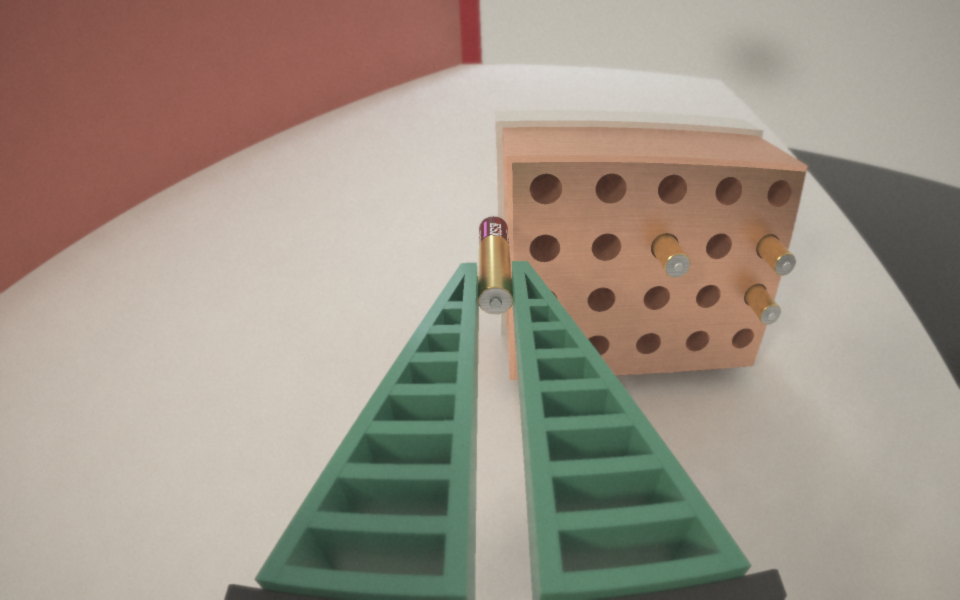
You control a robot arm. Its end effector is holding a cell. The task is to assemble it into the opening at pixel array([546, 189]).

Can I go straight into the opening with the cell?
Not yet. Swing the cell's rear end 4.3° toward the viewer, pivoting on its tip. Move the cell 21.2 mm to the right and 10.2 mm toward the viewer. Then push it straight in.

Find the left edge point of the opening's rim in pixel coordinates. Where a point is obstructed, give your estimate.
x=529, y=191

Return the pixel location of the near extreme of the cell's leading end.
x=491, y=216

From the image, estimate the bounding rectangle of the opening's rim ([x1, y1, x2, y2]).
[529, 173, 562, 204]

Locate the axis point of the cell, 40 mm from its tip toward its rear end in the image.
x=495, y=293

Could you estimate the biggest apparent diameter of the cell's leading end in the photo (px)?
28 px

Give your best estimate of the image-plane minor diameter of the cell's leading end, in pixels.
24 px

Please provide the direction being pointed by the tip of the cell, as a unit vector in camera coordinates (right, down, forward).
[0.00, -0.61, 0.79]

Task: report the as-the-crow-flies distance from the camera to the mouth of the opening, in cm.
18.4 cm

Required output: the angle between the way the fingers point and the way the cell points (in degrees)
4.5°

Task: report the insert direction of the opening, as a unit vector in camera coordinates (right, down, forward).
[0.00, -0.54, 0.84]

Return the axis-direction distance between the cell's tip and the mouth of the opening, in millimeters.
4.7 mm

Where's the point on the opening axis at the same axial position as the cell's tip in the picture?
x=547, y=193

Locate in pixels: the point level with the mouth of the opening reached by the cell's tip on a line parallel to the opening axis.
x=493, y=223

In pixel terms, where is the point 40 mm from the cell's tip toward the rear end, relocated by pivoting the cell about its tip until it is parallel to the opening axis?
x=495, y=284
